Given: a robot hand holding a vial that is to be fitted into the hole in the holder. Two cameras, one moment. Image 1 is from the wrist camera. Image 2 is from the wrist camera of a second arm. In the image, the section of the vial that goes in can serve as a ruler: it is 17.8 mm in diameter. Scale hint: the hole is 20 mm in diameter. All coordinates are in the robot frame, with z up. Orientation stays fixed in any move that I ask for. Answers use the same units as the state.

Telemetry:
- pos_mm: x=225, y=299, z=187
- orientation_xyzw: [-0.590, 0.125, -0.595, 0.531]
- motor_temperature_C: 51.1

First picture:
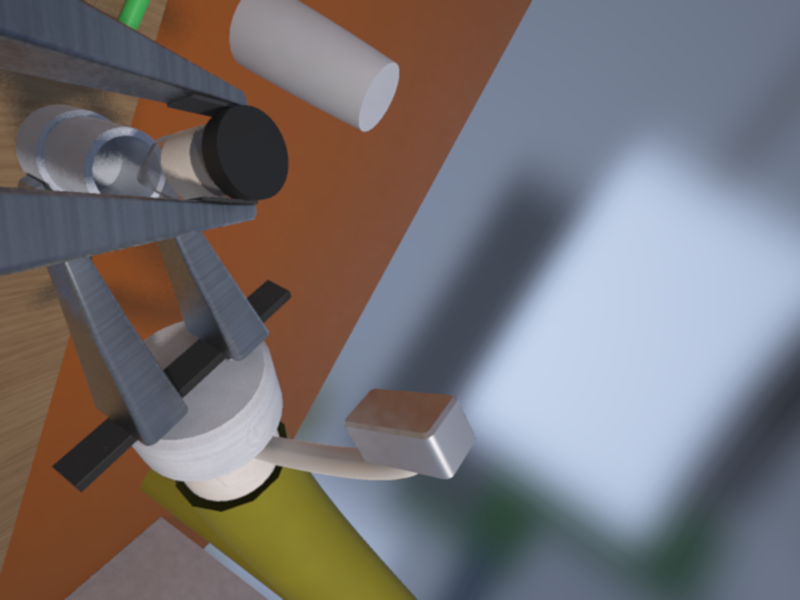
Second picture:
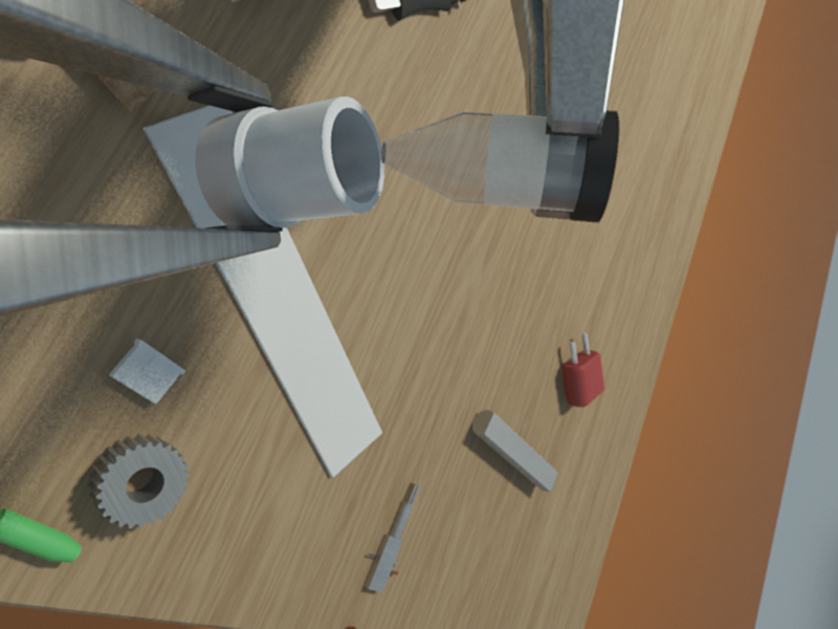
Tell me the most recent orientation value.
[-0.590, 0.125, -0.595, 0.531]

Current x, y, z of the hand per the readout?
x=225, y=299, z=187
